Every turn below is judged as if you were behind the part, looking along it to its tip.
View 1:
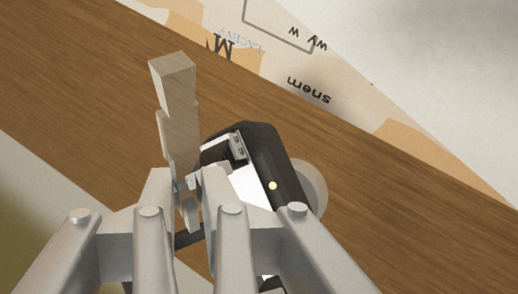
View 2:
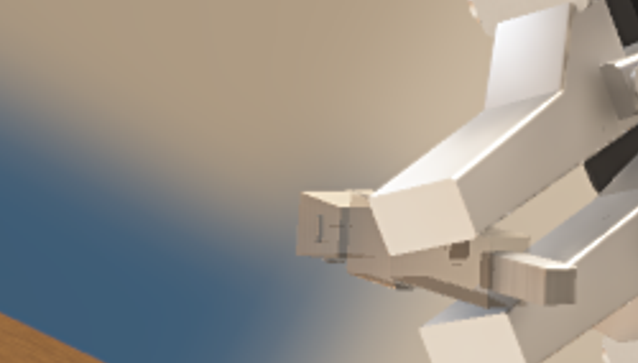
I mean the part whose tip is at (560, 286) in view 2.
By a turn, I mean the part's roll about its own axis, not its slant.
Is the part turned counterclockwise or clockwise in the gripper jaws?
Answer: Counterclockwise
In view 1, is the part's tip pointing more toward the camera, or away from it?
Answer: Away
